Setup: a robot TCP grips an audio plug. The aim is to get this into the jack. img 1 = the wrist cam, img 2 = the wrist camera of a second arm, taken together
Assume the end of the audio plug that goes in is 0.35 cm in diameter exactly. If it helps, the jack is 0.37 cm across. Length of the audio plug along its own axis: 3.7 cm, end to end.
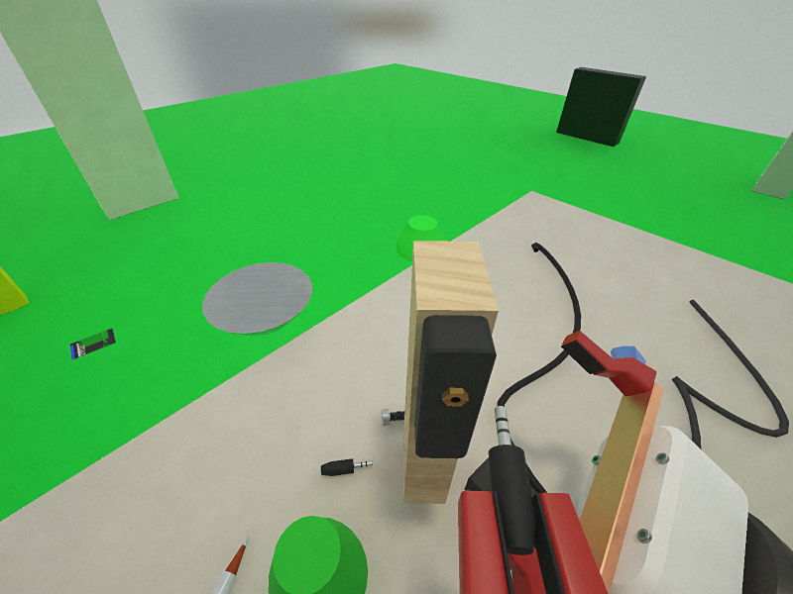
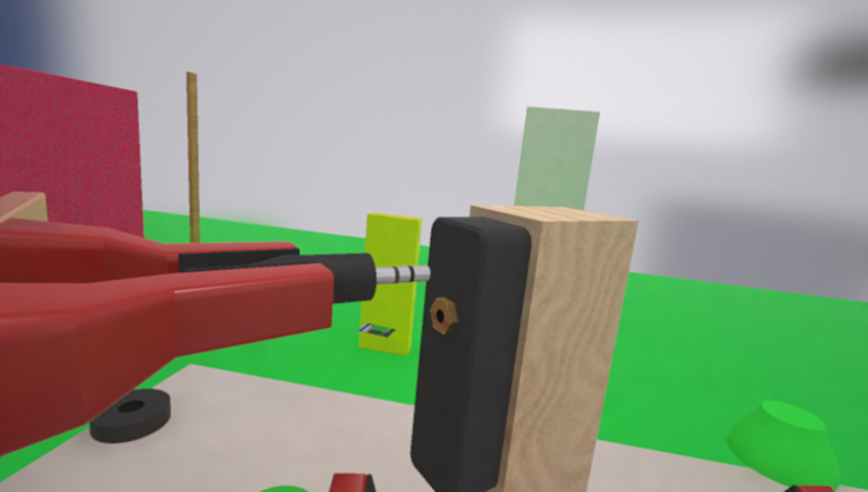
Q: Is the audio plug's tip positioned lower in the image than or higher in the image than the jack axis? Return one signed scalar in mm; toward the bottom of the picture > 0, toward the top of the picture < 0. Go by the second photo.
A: -10

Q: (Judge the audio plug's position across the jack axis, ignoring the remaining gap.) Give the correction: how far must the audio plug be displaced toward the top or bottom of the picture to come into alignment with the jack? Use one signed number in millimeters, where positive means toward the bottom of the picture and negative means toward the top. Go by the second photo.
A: +10 mm
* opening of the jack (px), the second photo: (440, 316)

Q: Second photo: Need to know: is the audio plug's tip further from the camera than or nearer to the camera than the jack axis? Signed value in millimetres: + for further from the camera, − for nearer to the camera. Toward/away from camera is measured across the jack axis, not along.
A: -16

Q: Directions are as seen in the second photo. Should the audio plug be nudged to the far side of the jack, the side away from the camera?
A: Yes
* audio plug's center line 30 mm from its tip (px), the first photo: (514, 517)

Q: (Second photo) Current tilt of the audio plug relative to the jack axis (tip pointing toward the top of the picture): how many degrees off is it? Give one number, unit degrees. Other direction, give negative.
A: -2
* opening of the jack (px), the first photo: (455, 399)
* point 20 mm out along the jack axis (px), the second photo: (371, 327)
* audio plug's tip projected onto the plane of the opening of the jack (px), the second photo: (472, 268)
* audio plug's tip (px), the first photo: (500, 407)
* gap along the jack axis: 12 mm
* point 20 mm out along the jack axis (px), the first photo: (462, 454)

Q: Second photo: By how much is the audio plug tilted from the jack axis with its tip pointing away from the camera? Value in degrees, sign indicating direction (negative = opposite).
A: -5

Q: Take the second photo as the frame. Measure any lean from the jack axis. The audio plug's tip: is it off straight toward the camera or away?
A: Toward, by 5°.
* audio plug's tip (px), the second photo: (428, 272)
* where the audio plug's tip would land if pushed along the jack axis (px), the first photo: (492, 374)
